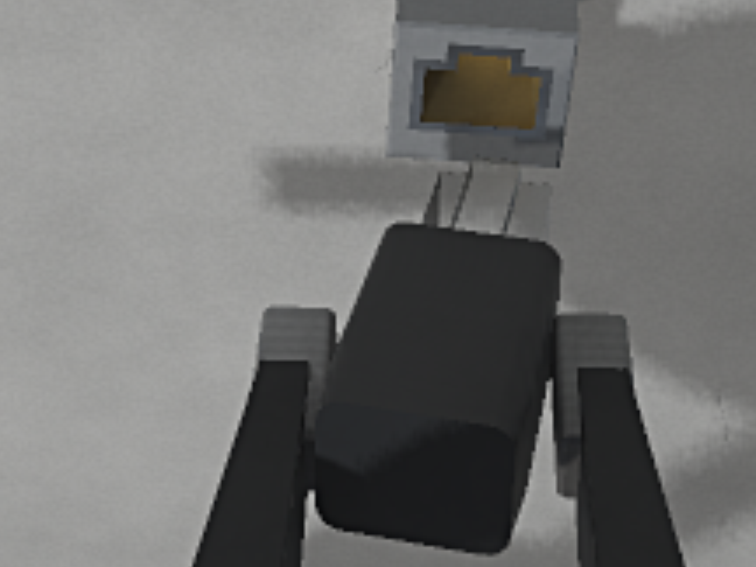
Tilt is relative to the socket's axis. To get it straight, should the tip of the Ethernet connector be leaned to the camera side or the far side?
Lean it 11° to the camera side.
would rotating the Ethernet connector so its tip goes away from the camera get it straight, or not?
no
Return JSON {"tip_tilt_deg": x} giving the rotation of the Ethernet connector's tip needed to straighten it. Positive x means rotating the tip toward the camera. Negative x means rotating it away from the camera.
{"tip_tilt_deg": 11}
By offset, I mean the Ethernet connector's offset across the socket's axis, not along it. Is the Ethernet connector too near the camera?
No
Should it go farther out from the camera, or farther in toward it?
Farther in toward the camera, 7.5 mm.
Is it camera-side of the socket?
No.
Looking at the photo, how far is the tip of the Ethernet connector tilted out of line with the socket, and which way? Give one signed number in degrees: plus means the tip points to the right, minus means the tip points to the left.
10°
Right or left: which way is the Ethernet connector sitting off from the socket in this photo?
right
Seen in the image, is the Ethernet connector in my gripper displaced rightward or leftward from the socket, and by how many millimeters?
Rightward, 1.4 mm
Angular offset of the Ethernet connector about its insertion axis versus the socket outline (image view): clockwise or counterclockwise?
counterclockwise
